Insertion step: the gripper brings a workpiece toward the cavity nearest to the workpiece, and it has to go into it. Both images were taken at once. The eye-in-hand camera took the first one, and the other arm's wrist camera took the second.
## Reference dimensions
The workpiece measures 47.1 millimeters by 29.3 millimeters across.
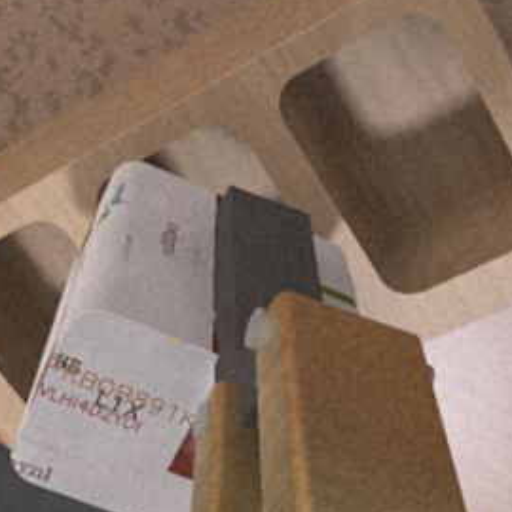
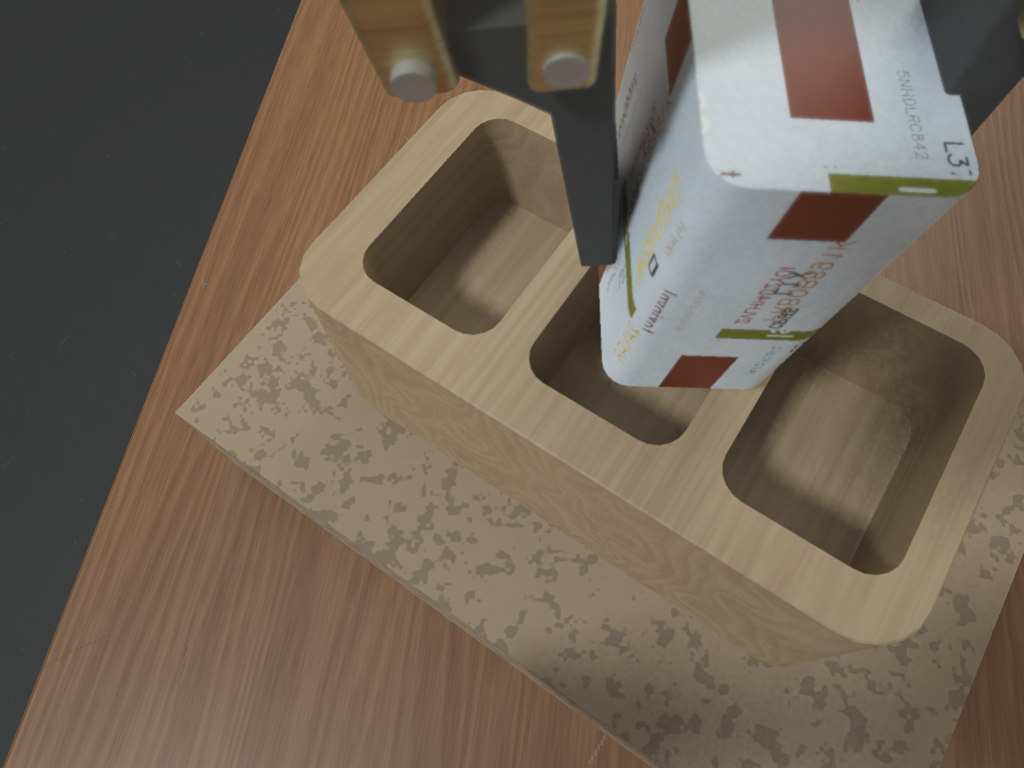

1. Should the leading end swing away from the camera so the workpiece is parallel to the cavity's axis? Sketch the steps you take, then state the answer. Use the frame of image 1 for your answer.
If it were straight, the workpiece would be seen about 29° from end-on
It's seen about 25° from end-on
Its tail end leans 29 - 25 = 4° towards the camera, so its leading end points away from the camera
=> no

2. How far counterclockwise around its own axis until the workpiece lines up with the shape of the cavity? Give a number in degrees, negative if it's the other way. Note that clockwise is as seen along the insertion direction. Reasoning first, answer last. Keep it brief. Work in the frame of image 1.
Across its leading end, its midline runs from (92, 221) to (320, 315)
Matched to the cavity, that would run from (139, 168) to (272, 362)
So it's rolled about 34° counterclockwise
=> -34

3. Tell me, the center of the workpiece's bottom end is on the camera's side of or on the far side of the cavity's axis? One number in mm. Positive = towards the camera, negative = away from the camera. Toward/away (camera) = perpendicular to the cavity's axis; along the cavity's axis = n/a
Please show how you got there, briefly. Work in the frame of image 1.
Image 1: leading end at (208, 269), cavity at (224, 257)
Image 2: leading end at (676, 268), cavity at (657, 311)
Let g be the gap along the axis, d the offset away from image 1's camera, and s the offset to the right in image 1
s ≈ -2.3 mm
In image 1 it looks 2.9 mm out along the axis: 0.48 g + 0.88 d + 0.01 s = 2.9
In image 2 it looks 8.4 mm out along the axis: 0.52 g - 0.43 d - 0.74 s = 8.4
Solving: g = 10.8 mm, d = -2.6 mm
=> +2.6

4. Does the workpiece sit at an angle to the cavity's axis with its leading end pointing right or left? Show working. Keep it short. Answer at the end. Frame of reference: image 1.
Leading end at (208, 269)
30 mm back along its center line: (205, 349)
If it were straight, that would be at (186, 357)
The difference has a component of 16.7 px right
At about 6.18 px/mm, that's 16.7 / 6.18 = 2.7 mm
Its tail end leans asin(2.7 / 30) = 5° that way, so its leading end points left
=> left

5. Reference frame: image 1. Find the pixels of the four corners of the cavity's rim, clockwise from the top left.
(83, 191), (227, 112), (359, 320), (220, 383)

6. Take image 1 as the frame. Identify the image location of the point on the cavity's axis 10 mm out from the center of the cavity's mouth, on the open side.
(218, 282)

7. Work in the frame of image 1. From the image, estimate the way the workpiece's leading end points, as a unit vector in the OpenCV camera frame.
[-0.01, -0.41, 0.91]

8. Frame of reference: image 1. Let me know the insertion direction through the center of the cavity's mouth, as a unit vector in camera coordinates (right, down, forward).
[0.10, -0.46, 0.88]

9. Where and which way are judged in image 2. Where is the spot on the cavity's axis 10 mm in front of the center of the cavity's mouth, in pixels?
(665, 284)

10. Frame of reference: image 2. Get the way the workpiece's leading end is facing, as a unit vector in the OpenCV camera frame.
[-0.07, 0.36, 0.93]

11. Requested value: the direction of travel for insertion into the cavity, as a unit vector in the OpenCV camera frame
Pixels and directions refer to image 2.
[0.03, 0.43, 0.90]

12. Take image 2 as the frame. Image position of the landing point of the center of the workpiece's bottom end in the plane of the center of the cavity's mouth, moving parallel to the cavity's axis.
(667, 298)

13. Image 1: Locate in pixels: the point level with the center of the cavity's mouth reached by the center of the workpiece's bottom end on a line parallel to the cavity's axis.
(215, 243)
